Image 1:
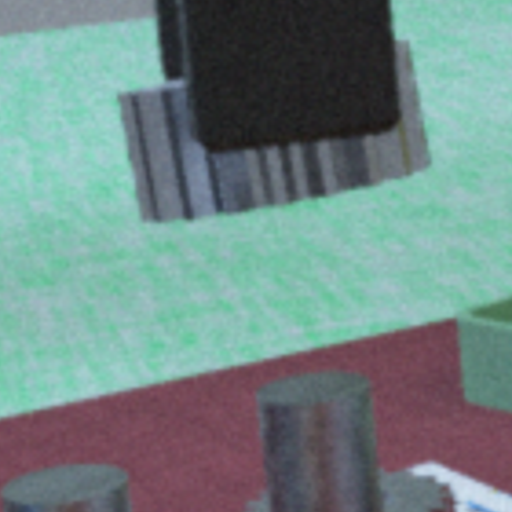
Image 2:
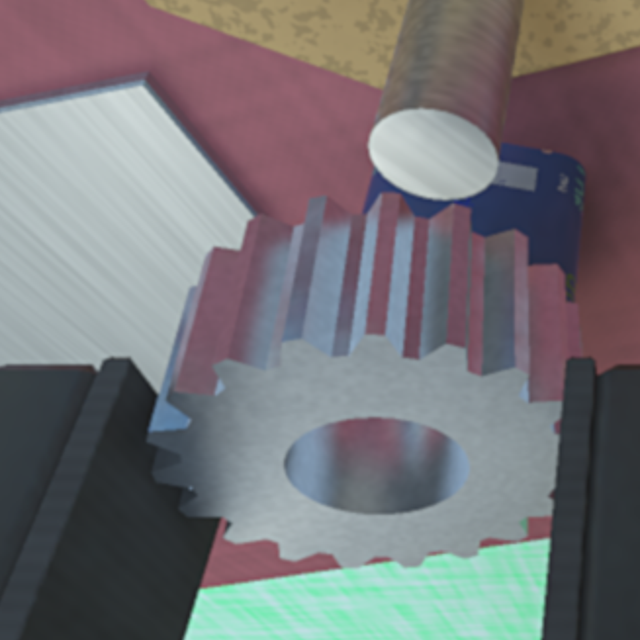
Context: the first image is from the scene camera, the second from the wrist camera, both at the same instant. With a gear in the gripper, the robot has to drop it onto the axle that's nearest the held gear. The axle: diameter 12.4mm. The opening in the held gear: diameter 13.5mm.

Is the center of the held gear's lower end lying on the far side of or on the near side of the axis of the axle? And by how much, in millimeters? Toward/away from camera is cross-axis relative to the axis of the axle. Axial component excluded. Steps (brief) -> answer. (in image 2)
Image 2: leading end at x=392, y=331, axle at x=434, y=156
Image 1: leading end at x=286, y=192, axle at x=313, y=387
Let g be the gap along the axis, d the offset away from image 2's camera, and s the offset to the right in image 2
s ≈ -0.3 mm
In image 2 it looks 15.2 mm out along the axis: 0.73 g + 0.69 d = 15.2
In image 1 it looks 20.9 mm out along the axis: 0.96 g - 0.06 d + 0.26 s = 20.9
Solving: g = 21.8 mm, d = -1.0 mm
Final answer: Near side, 1.0 mm
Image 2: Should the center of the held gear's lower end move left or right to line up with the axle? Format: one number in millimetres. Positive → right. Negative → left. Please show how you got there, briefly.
Leading end at x=392, y=331, axle at x=434, y=156
Gap along the axis ≈ 21.7 mm
Pushed straight on, it lands at x=432, y=150
Its miss has a component of 3.1 px left
Scale that way ≈ 10.56 px/mm
Offset = 3.1 / 10.56 = 0.3 mm
Final answer: 0.3
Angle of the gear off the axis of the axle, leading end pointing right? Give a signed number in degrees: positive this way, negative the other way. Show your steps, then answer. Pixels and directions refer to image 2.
Leading end at x=392, y=331
10 mm back along its center line: x=382, y=429
If it were straight, that would be at x=369, y=435
The difference has a component of 11.6 px right
At about 13.21 px/mm, that's 11.6 / 13.21 = 0.9 mm
Its rear end leans asin(0.9 / 10) = 5° that way, so its leading end points left
Final answer: -5
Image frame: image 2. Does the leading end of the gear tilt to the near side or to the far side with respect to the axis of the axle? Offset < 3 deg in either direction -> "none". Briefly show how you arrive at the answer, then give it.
If it were straight, the gear would be seen about 56° from end-on
It's seen about 50° from end-on
Its rear end leans 56 - 50 = 6° to the near side, so its leading end points to the far side
Final answer: Far side
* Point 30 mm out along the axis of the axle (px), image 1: x=286, y=115
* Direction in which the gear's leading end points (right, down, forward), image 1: [0.18, 0.98, 0.04]
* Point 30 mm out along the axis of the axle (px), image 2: x=376, y=421
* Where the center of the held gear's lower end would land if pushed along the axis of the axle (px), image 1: x=305, y=388
